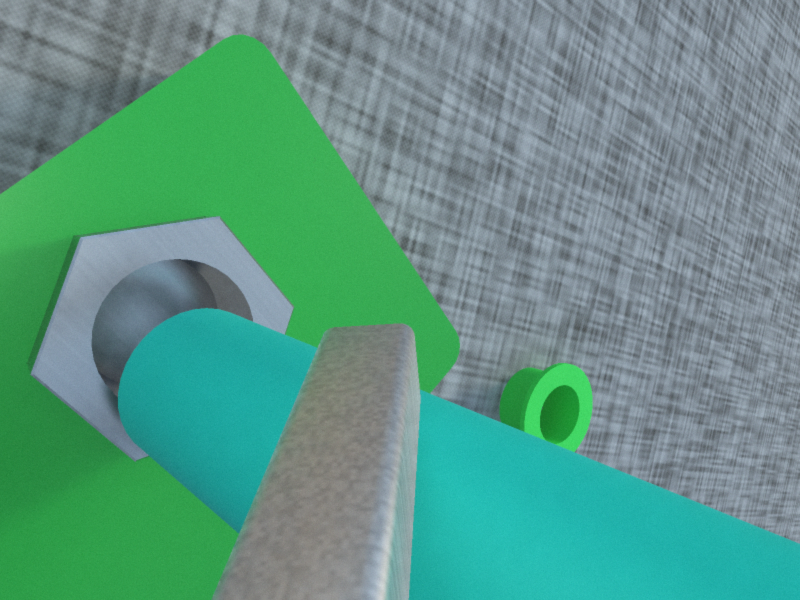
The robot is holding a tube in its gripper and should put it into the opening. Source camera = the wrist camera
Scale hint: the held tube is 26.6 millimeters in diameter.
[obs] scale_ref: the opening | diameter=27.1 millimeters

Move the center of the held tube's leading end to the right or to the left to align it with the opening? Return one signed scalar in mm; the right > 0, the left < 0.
-1.7

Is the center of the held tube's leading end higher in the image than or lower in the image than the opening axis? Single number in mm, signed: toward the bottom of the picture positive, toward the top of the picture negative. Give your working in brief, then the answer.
Leading end at (198, 384), opening at (178, 337)
Gap along the axis ≈ 4.5 mm
Pushed straight in, it lands at (190, 378)
Its miss has a component of 42.7 px toward the bottom of the picture
Scale that way ≈ 5.6 px/mm
Offset = 42.7 / 5.6 = 7.6 mm
Final answer: 7.6

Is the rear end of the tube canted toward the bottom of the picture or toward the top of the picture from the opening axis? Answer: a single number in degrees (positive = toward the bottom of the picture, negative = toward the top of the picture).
6

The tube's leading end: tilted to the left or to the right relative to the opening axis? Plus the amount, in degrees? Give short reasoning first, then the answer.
Leading end at (198, 384)
50 mm back along its center line: (413, 514)
If it were straight, that would be at (345, 497)
The difference has a component of 78.6 px to the right
At about 8.2 px/mm, that's 78.6 / 8.2 = 9.6 mm
Its rear end leans asin(9.6 / 50) = 11° that way, so its leading end points to the left
Final answer: 11° left

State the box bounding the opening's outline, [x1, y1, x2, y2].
[91, 259, 253, 413]

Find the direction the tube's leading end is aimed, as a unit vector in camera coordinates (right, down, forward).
[-0.72, -0.20, 0.67]

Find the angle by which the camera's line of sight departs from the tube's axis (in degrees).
34

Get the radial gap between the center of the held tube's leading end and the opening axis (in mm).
7.8

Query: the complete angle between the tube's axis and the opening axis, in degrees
13
